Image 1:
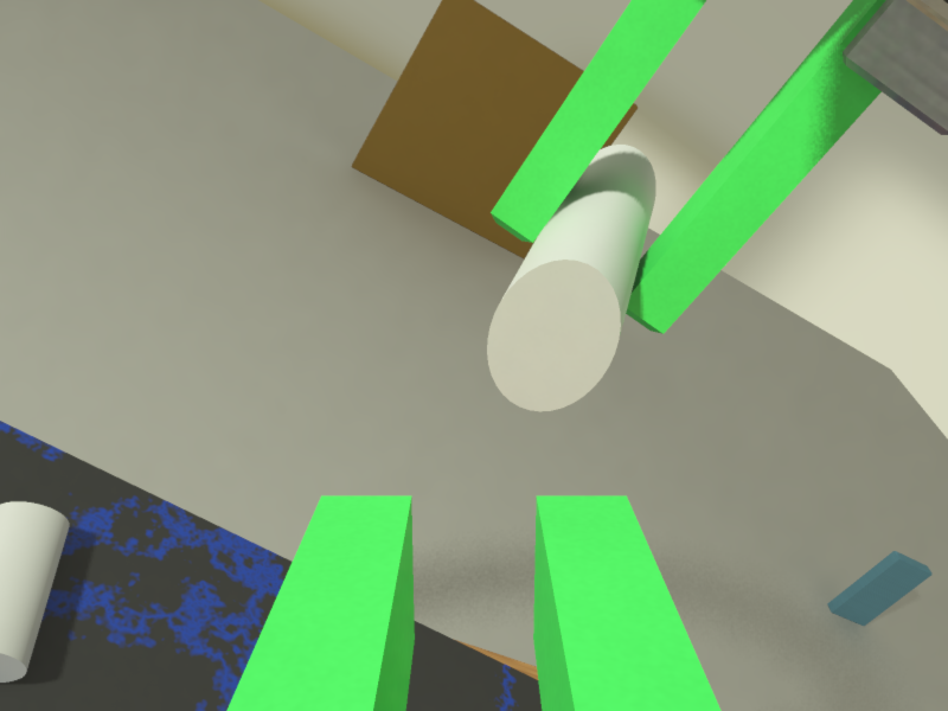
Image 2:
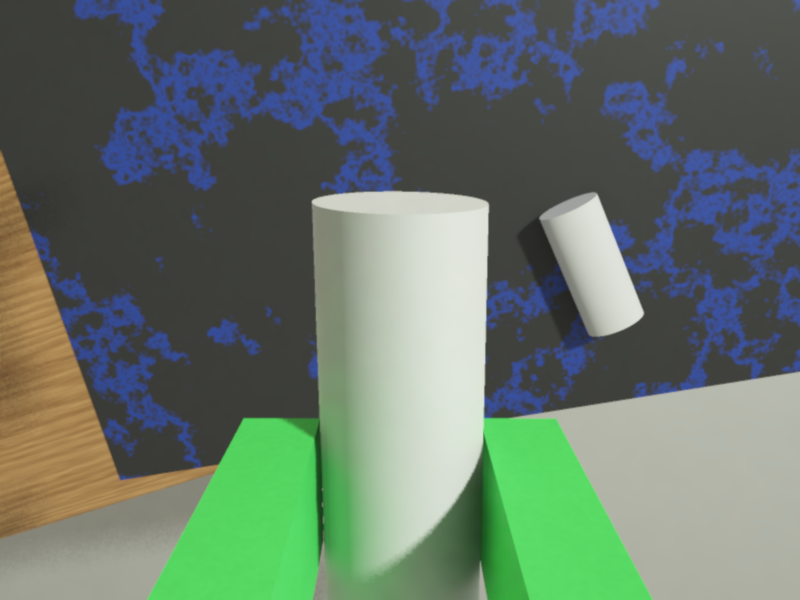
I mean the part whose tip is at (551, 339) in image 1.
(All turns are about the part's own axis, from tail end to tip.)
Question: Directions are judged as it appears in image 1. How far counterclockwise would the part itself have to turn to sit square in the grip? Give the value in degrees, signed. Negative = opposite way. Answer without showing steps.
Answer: -12
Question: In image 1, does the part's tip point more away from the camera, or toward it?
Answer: toward
